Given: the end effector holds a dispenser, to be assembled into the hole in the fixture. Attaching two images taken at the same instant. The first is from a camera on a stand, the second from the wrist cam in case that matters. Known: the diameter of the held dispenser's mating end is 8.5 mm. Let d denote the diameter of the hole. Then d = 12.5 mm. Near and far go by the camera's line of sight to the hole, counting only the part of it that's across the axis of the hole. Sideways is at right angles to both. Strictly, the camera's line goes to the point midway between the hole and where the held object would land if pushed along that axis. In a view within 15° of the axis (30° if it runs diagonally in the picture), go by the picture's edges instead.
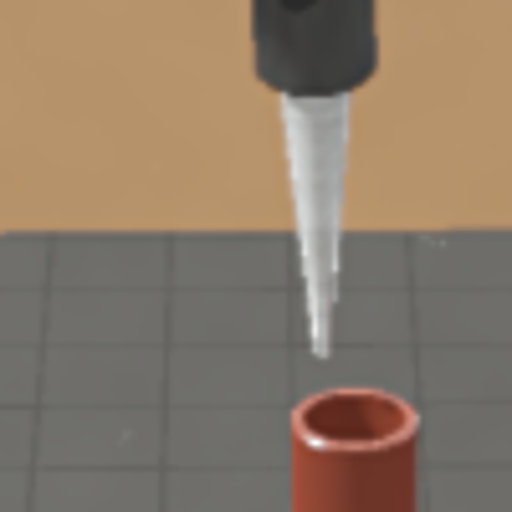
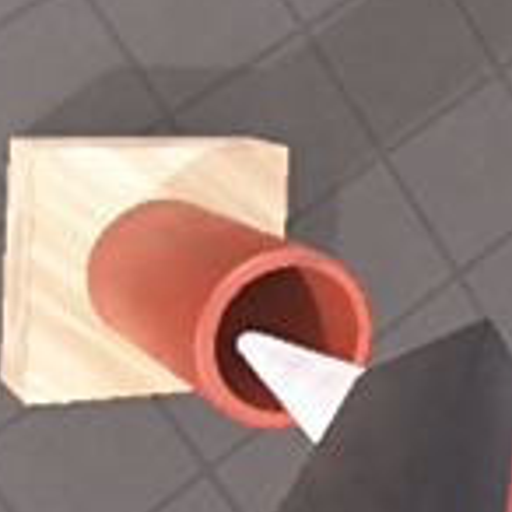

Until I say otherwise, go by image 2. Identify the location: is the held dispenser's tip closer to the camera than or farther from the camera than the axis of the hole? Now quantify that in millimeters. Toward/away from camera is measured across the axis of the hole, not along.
5.2 mm closer

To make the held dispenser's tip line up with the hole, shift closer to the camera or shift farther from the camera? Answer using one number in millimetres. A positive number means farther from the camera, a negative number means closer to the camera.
5.2
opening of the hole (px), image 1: (354, 417)
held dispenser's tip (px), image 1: (323, 353)
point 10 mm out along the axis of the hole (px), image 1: (354, 343)
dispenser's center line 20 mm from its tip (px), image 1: (319, 204)
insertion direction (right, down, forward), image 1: [0.00, 0.92, 0.40]
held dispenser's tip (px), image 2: (249, 342)
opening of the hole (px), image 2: (288, 339)
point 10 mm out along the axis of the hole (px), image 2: (329, 361)
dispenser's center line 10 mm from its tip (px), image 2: (289, 370)
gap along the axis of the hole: 6.6 mm
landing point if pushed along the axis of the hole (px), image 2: (225, 328)
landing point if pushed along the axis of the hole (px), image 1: (323, 401)
